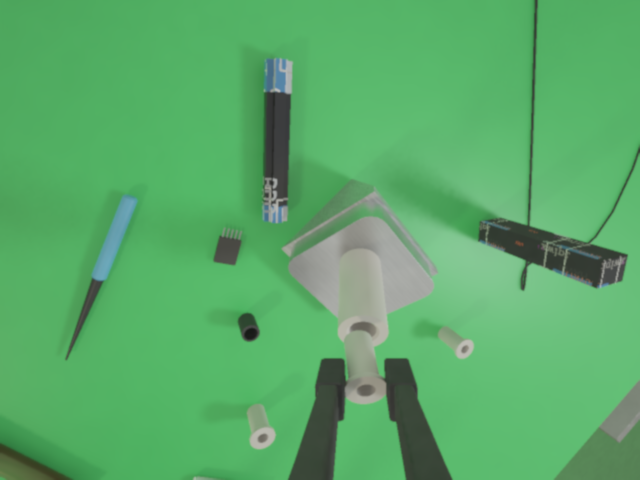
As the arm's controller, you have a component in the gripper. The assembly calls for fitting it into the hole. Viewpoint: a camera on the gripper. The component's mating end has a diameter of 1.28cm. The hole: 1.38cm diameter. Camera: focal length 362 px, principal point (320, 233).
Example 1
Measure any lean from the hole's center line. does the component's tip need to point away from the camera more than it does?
no
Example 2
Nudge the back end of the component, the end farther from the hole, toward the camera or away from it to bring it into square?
Away from it
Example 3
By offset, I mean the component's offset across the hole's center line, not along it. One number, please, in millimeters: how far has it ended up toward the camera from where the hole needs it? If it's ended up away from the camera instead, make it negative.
+10 mm
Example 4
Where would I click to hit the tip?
(357, 340)
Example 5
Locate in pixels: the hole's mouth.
(362, 332)
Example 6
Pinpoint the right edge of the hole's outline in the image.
(376, 332)
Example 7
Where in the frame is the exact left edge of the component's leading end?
(343, 341)
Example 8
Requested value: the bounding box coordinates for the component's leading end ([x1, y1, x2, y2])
[344, 330, 371, 350]
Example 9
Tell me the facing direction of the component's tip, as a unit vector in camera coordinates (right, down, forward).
[-0.04, -0.52, 0.85]
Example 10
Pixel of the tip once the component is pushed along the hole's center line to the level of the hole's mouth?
(357, 318)
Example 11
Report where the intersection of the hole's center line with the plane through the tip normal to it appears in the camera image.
(363, 354)
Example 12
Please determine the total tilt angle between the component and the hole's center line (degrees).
7°
